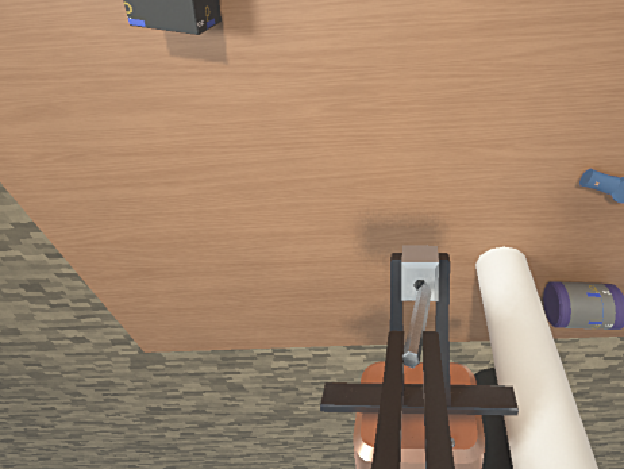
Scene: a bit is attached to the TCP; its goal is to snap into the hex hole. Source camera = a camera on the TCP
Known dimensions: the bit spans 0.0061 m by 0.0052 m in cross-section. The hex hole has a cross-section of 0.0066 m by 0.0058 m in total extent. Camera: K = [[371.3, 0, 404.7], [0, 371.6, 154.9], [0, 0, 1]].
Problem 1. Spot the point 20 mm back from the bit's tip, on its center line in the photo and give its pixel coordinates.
(420, 314)
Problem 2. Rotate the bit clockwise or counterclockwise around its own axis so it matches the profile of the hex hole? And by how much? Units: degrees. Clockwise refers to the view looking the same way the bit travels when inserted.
Hard to tell from this view: probably between 7° clockwise and 22° counterclockwise. A closer look or another angle would help.
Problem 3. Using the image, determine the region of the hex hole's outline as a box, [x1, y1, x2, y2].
[413, 279, 427, 290]
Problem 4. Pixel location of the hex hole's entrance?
(420, 285)
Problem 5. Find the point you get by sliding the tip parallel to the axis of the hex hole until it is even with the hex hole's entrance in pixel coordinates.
(424, 285)
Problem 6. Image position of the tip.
(424, 290)
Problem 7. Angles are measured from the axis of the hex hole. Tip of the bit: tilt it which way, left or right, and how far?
7° to the left
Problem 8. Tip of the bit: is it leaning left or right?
Right.
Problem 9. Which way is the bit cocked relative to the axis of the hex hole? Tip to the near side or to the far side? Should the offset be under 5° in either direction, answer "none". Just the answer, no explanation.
Far side
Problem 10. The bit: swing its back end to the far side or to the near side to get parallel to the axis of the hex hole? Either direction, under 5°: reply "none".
Far side
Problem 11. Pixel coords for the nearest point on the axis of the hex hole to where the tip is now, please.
(420, 290)
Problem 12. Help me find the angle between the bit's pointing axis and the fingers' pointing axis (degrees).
13
